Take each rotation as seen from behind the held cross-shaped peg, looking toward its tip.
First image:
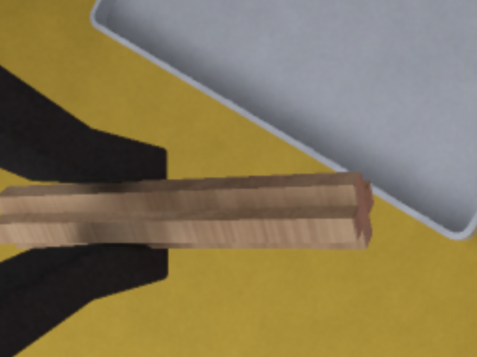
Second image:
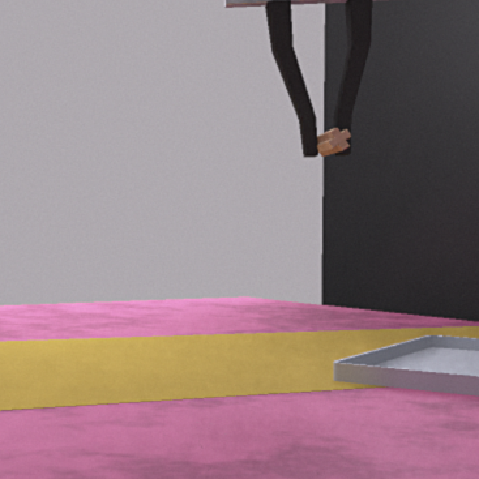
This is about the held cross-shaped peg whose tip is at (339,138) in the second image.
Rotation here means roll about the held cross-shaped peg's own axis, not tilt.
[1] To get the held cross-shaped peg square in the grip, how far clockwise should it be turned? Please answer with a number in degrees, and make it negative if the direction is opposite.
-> -31
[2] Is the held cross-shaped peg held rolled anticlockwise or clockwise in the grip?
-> clockwise
